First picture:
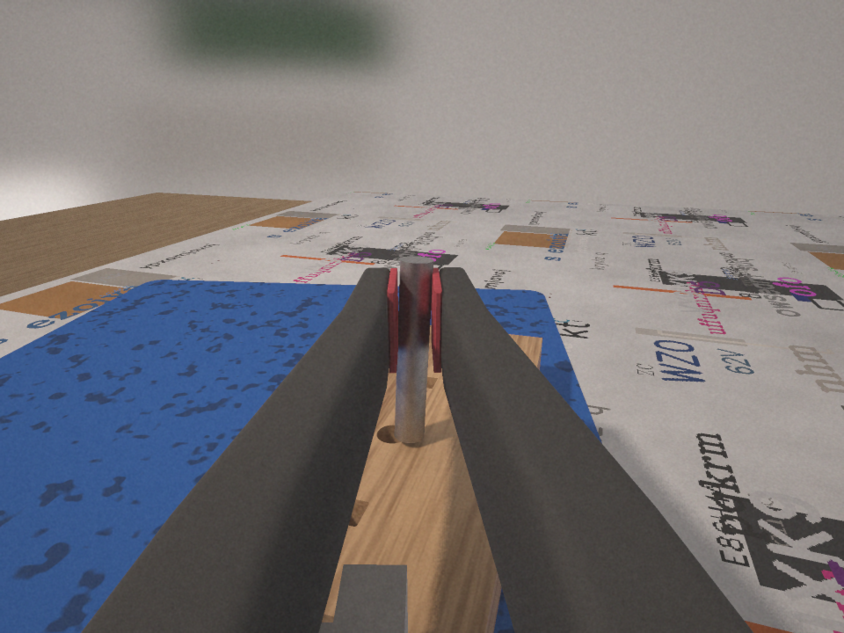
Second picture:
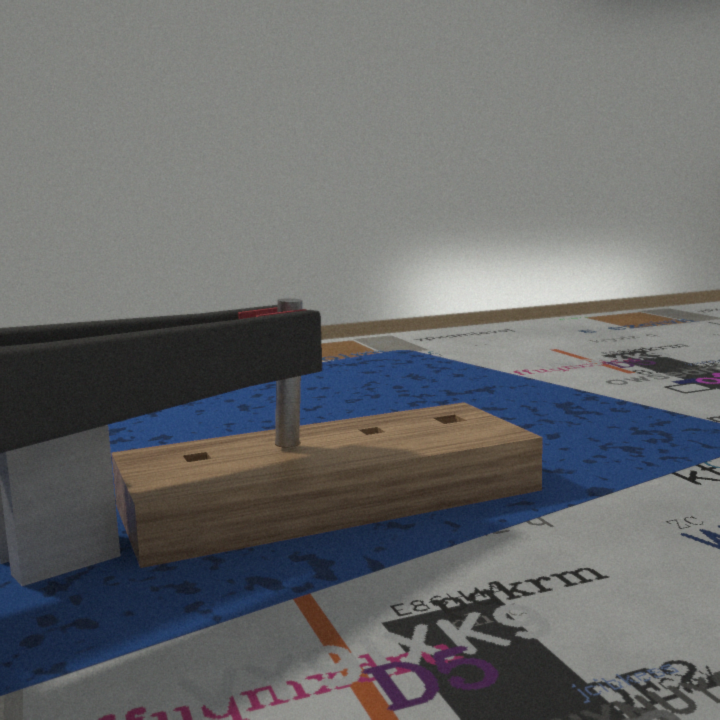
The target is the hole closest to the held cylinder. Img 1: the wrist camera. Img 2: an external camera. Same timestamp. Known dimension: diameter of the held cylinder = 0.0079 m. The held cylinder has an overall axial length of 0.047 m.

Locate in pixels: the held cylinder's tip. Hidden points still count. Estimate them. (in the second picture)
(287, 443)
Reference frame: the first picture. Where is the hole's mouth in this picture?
(392, 433)
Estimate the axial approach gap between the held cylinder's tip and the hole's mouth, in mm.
1.8 mm
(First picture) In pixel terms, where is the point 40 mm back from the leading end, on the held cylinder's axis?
(415, 288)
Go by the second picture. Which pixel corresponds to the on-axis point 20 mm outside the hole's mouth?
(285, 385)
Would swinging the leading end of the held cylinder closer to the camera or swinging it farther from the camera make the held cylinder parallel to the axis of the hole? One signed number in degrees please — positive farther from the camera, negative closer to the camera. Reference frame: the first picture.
3
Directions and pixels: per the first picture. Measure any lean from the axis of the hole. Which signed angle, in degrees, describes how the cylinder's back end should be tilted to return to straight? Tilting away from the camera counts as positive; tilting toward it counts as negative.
-3°
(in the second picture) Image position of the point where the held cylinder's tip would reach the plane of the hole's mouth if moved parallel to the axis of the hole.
(287, 448)
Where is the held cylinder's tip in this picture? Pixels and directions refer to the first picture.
(409, 435)
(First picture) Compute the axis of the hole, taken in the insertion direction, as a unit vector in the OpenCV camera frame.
[0.00, 0.93, 0.36]
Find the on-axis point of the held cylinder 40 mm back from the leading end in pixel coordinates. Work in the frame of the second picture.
(289, 322)
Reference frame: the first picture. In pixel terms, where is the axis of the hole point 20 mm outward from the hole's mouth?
(391, 367)
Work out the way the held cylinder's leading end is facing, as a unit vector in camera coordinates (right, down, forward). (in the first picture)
[-0.05, 0.95, 0.32]
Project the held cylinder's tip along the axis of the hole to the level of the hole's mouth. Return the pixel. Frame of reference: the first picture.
(409, 441)
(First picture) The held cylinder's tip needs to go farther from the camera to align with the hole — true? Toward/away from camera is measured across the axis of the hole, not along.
yes
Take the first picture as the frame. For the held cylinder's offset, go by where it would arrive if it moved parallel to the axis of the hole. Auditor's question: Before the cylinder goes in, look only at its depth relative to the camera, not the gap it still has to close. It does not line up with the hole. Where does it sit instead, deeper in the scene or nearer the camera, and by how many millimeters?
Nearer the camera, 3.5 mm
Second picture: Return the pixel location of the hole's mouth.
(288, 443)
